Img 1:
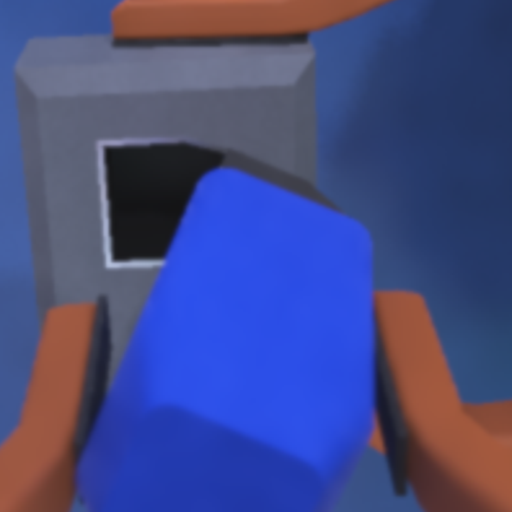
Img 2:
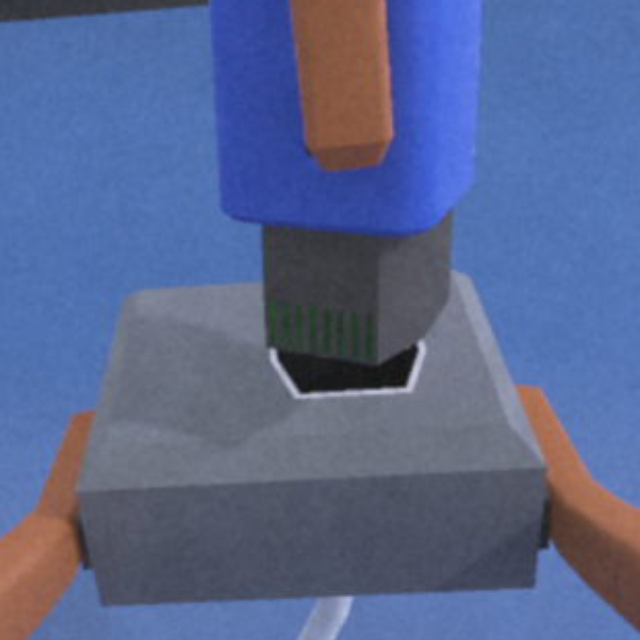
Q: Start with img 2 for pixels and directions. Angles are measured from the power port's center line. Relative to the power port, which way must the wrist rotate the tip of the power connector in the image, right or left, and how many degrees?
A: Right, 2 degrees

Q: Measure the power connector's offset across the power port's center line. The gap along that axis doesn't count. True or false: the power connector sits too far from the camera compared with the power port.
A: False

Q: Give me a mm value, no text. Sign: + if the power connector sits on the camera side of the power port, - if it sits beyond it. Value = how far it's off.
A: 9

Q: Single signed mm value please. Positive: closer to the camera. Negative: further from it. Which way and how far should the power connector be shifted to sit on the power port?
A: -9

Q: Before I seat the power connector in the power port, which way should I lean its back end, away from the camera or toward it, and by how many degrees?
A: Toward the camera, by 9 degrees.

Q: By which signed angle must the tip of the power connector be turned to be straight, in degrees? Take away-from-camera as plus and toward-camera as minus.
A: +9°

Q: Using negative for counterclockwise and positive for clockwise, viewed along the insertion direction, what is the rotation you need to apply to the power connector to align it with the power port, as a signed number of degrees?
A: -24°

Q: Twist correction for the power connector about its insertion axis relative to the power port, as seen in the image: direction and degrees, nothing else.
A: counterclockwise 24°
